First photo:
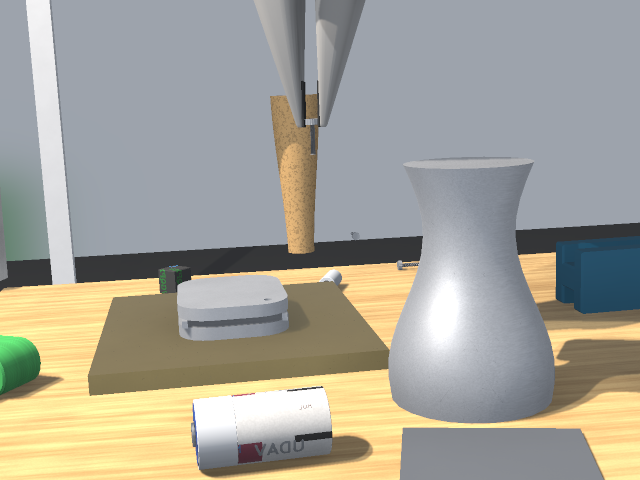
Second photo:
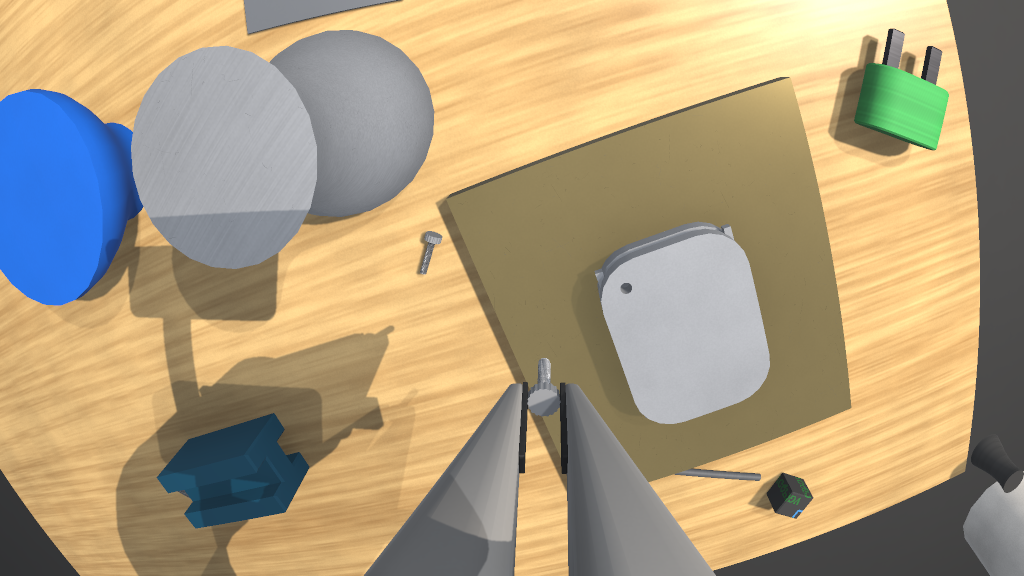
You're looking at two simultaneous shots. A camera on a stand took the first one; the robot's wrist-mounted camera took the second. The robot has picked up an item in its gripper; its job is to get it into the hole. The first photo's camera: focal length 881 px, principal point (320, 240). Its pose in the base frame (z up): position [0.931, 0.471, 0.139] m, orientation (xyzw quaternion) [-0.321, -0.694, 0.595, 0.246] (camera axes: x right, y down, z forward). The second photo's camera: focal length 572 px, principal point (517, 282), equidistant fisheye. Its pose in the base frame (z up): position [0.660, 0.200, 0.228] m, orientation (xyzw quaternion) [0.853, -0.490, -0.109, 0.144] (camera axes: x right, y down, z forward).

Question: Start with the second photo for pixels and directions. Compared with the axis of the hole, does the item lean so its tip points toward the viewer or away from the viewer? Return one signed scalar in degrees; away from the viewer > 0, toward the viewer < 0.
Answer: 0
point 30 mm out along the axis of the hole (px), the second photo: (638, 321)
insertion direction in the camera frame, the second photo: [0.05, -0.35, 0.93]

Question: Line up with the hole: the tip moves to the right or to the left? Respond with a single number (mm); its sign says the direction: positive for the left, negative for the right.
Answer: -28

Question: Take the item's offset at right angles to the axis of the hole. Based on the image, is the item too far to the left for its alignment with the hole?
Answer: Yes
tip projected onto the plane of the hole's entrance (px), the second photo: (544, 260)
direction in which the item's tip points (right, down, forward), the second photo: [0.05, -0.35, 0.93]

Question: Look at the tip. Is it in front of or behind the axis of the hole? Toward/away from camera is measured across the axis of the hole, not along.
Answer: in front

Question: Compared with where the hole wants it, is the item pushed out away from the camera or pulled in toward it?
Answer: Pulled in
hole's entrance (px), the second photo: (626, 288)
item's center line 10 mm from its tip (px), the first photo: (312, 134)
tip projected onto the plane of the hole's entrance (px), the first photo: (319, 305)
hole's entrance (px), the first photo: (268, 299)
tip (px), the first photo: (313, 154)
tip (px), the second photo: (544, 362)
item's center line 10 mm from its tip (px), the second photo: (544, 384)

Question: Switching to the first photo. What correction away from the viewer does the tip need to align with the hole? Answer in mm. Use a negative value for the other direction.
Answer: 18

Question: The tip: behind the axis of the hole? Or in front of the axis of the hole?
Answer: in front
